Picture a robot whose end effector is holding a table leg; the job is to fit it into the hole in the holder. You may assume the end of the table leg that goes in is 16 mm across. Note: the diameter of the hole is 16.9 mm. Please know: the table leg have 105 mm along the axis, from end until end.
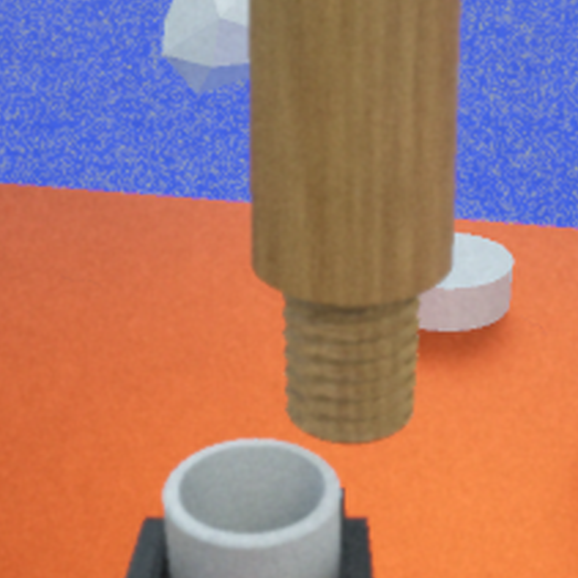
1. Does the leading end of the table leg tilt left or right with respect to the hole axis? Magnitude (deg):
0.5° right
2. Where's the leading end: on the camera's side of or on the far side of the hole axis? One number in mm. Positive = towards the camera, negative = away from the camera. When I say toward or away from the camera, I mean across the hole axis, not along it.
-11
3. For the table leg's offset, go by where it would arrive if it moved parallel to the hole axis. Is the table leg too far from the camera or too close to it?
Too far from the camera, by 11 mm.
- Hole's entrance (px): x=251, y=486
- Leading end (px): x=350, y=410
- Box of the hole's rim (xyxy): [177, 445, 325, 533]
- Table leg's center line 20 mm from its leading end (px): x=351, y=259
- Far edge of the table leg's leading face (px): x=347, y=379
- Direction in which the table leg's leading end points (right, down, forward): [0.01, 0.83, 0.55]
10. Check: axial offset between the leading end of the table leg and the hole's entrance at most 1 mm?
No
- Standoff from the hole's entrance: 3 mm
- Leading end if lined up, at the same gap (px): x=250, y=465
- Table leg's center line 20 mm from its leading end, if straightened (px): x=353, y=259
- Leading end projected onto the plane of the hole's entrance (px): x=349, y=431
